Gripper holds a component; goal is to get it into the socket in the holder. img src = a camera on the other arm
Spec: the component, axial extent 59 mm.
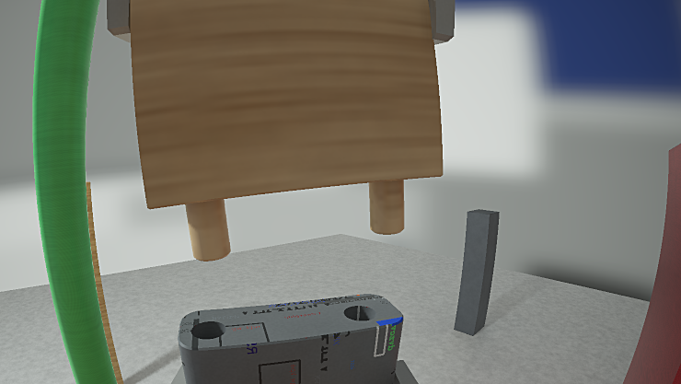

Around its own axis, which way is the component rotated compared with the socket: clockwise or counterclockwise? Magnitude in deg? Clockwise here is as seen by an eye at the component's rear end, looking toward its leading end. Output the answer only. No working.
clockwise, 1 degree
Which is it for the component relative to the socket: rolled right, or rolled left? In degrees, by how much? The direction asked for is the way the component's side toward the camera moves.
left, 1 degree
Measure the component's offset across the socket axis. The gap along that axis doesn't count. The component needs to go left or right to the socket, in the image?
Left
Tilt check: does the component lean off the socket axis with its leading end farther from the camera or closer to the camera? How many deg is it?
farther, 1 degree
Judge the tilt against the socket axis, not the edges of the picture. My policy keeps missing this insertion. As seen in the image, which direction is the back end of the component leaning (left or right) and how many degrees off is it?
Left, 4 degrees
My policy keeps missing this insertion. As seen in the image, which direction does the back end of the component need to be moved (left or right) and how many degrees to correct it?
Right, 4 degrees
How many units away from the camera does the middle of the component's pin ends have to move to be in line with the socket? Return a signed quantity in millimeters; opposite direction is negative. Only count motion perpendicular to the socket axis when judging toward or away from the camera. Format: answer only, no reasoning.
+5.7
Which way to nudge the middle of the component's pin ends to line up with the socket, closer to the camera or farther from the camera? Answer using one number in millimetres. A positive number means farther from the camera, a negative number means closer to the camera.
+5.7
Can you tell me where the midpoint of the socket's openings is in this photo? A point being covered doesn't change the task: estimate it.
(287, 322)
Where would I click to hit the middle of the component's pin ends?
(304, 242)
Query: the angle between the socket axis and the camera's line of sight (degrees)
60 degrees
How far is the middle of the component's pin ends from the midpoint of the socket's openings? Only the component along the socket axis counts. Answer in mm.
24.3 mm
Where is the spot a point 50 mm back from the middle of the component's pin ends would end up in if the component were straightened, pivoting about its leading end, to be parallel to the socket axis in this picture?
(302, 25)
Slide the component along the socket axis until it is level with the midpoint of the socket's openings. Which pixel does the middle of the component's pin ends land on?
(304, 333)
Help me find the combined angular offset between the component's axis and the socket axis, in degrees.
4 degrees
